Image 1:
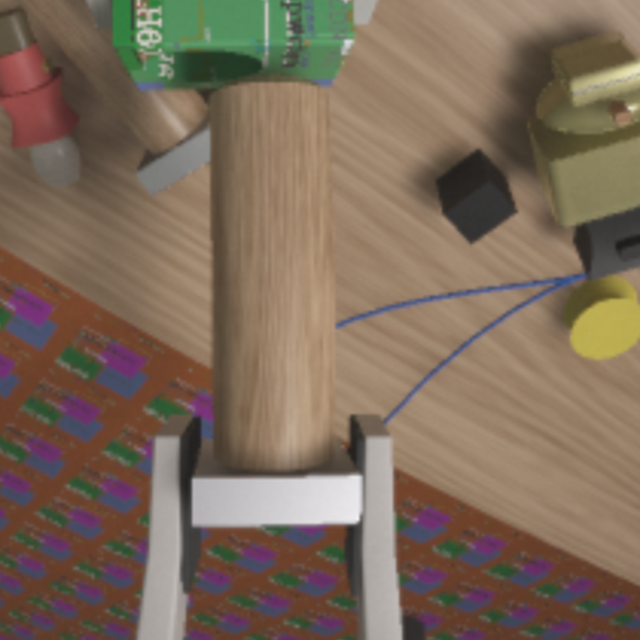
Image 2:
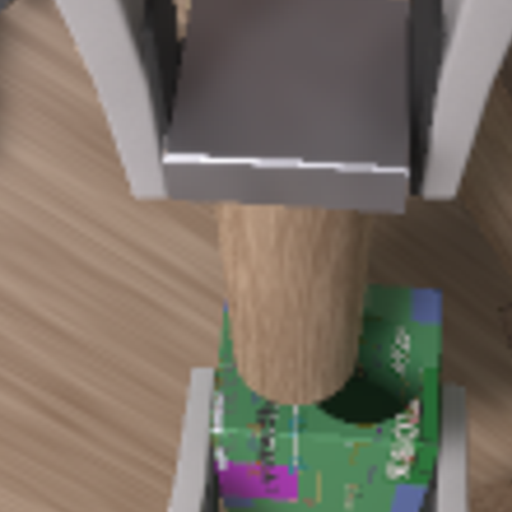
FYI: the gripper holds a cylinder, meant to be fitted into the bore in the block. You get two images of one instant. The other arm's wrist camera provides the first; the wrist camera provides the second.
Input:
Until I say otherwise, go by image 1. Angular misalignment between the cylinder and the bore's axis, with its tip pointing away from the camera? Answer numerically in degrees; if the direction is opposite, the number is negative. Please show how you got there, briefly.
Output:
If it were straight, the cylinder would be seen about 77° from end-on
It's seen about 76° from end-on
Its tail end leans 77 - 76 = 1° towards the camera, so its tip points away from the camera
=> +1
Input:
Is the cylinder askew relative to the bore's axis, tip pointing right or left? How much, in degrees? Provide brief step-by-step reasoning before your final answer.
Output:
Tip at (268,88)
50 mm back along its center line: (273,309)
If it were straight, that would be at (273,309)
The difference has a component of 0.0 px left
At about 4.48 px/mm, that's 0.0 / 4.48 = 0.0 mm
Its tail end leans asin(0.0 / 50) = 0° that way
=> 0 degrees
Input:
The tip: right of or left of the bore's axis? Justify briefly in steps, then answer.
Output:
Tip at (268,88), bore at (202,67)
Gap along the axis ≈ 5.4 mm
Pushed straight in, it lands at (268,66)
Its miss has a component of 65.9 px right
Scale that way ≈ 4.35 px/mm
Offset = 65.9 / 4.35 = 15.1 mm
=> Right
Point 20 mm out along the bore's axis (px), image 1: (203,152)
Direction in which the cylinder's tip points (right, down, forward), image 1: [-0.01, -1.00, 0.07]
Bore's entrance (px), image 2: (362,368)
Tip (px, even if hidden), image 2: (295,352)
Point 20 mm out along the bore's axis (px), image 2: (367,325)
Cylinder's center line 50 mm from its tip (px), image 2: (294,230)
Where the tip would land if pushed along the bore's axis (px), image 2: (295,363)
